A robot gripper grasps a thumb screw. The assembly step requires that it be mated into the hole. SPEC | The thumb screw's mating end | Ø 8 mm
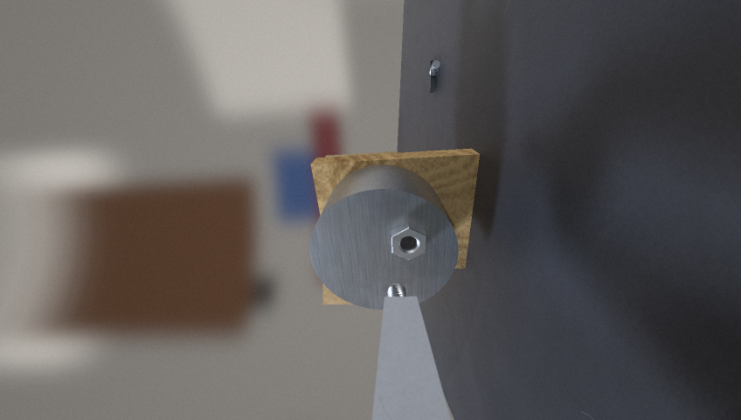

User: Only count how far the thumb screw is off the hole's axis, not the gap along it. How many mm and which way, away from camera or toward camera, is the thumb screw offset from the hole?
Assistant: 7.1 mm away from the camera.
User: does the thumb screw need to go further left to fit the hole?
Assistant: no
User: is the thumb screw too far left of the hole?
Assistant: yes
